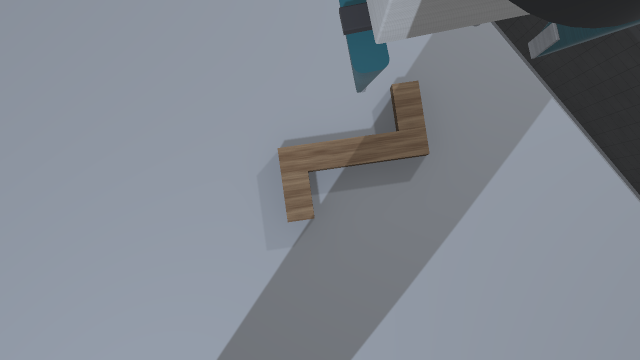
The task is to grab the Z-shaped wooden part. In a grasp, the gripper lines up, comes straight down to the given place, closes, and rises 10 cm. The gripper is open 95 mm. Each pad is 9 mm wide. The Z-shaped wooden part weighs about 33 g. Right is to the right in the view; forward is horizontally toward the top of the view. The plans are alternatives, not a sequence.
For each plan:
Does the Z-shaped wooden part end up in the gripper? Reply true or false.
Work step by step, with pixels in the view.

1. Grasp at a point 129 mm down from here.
Open fingertips: [351, 120] and [472, 96]
Their height above the table: 9 mm
Way in: clear.
The fingers overlap it by 6 mm from their tips.
Width at the pads: 20 mm
Once gripped, the pads press on it head-on.
Weight: about 33 g
Center of mass: [353, 151], 54 mm horizontally from the middle of where it's gripped
The pads can hold that.
Answer: true

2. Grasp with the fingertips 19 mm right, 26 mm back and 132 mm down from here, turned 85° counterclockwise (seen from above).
Open fingertips: [429, 82] and [444, 203]
Their height above the table: 5 mm
Way in: clear.
Between the pads: nothing. They close 4 mm to the side of it.
Answer: false

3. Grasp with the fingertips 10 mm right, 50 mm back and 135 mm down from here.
Open fingertips: [364, 186] and [484, 162]
Their height above the table: 3 mm
Way in: clear.
Between the pads: nothing. They close 9 mm to the side of it.
Answer: false

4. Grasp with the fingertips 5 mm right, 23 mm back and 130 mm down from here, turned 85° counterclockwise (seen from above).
Open fingertips: [410, 78] and [426, 199]
Their height above the table: 7 mm
Way in: clear.
The fingers overlap it by 7 mm from their tips.
Width at the pads: 57 mm
Once gripped, the pads press on it head-on.
Weight: about 33 g
Center of mass: [353, 151], 56 mm horizontally from the middle of where it's gripped
The pads can hold that.
Answer: true

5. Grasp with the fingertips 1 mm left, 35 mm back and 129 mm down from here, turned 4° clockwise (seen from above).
Open fingertips: [350, 161] and [473, 145]
Their height above the table: 8 mm
Way in: a finger hits the Z-shaped wooden part at [350, 164].
Answer: false

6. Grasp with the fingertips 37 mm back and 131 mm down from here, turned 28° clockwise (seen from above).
Open fingertips: [352, 138] and [471, 173]
Their height above the table: 7 mm
Way in: a finger hits the Z-shaped wooden part at [349, 142].
Answer: false
